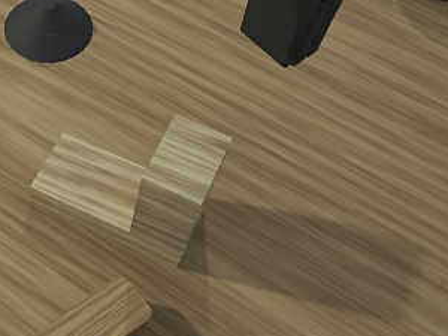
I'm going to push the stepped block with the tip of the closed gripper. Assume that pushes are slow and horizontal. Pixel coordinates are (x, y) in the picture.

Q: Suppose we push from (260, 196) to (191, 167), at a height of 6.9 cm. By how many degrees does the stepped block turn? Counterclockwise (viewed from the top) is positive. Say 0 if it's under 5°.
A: 0
